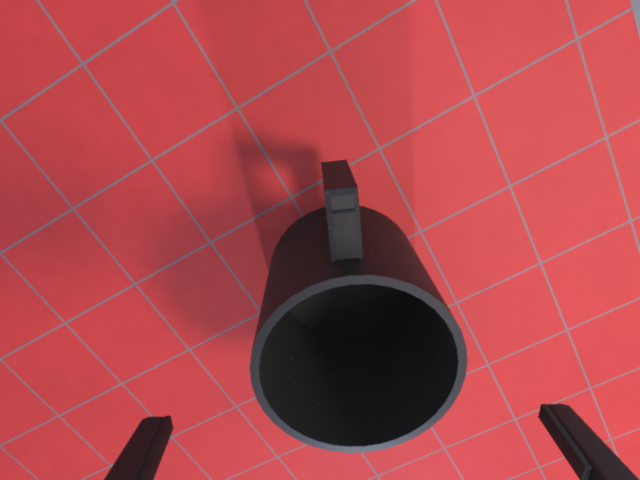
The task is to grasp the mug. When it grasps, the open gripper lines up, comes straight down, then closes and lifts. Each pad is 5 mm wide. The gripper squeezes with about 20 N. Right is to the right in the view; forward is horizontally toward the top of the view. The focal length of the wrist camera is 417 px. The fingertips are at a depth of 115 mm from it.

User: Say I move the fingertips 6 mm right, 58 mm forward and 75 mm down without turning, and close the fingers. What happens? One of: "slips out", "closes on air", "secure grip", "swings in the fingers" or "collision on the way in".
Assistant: closes on air

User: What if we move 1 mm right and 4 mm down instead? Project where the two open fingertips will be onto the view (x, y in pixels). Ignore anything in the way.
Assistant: (179, 410) and (534, 399)

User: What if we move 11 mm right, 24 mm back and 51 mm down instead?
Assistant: (245, 369) and (490, 361)

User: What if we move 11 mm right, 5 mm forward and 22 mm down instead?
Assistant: (227, 354) and (541, 345)
